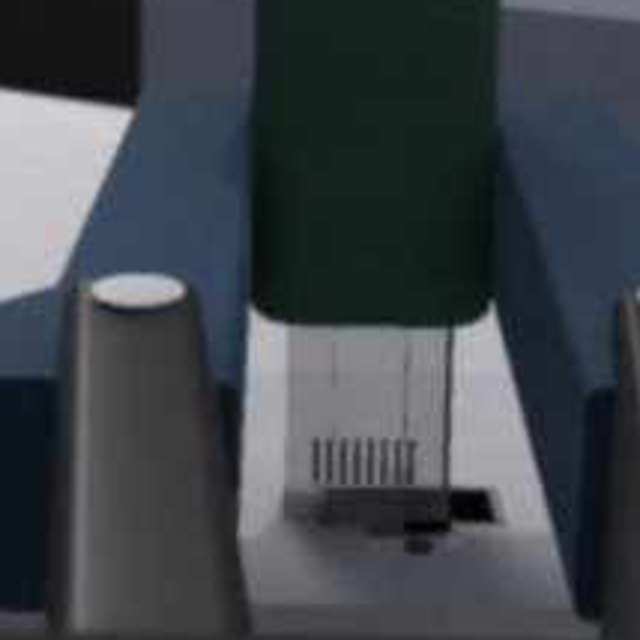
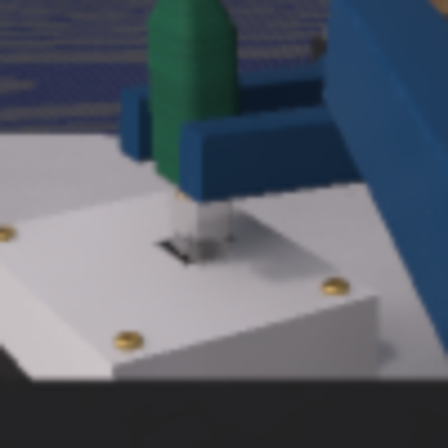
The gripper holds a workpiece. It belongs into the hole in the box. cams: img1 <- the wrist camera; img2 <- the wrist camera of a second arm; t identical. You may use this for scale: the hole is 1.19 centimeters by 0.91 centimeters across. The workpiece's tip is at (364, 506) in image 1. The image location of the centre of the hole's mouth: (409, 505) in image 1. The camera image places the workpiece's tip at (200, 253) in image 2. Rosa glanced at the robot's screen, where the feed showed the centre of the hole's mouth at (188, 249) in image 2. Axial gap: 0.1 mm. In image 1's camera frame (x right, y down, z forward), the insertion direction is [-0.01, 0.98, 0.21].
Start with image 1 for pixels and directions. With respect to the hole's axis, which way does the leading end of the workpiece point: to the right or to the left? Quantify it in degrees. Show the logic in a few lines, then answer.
Leading end at (364, 506)
30 mm back along its center line: (373, 96)
If it were straight, that would be at (373, 96)
The difference has a component of 0.0 px to the right
At about 14.45 px/mm, that's 0.0 / 14.45 = 0.0 mm
Its tail end leans asin(0.0 / 30) = 0° that way
Answer: 0°
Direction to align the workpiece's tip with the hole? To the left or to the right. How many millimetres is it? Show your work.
Leading end at (364, 506), hole at (409, 505)
Gap along the axis ≈ 0.1 mm
Pushed straight in, it lands at (364, 508)
Its miss has a component of 45.3 px to the left
Scale that way ≈ 13.86 px/mm
Offset = 45.3 / 13.86 = 3.3 mm
Answer: 3.3 mm right
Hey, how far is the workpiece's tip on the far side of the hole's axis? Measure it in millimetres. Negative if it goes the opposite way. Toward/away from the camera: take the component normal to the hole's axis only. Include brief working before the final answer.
Image 1: leading end at (364, 506), hole at (409, 505)
Image 2: leading end at (200, 253), hole at (188, 249)
Let g be the gap along the axis, d the offset away from image 1's camera, and s the offset to the right in image 1
s ≈ -3.3 mm
In image 1 it looks -0.2 mm out along the axis: 0.94 g + 0.35 d = -0.2
In image 2 it looks 2.2 mm across the axis (right is positive): -0.92 d - 0.39 s = 2.2
Solving: g = 0.2 mm, d = -1.0 mm
Answer: -1.0
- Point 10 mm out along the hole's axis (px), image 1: (413, 373)
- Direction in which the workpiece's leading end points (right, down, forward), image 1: [-0.01, 0.98, 0.21]
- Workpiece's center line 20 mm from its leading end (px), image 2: (196, 151)
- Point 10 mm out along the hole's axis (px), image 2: (186, 199)
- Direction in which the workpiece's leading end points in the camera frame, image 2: [0.07, 0.96, 0.25]
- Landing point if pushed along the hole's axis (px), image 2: (200, 254)
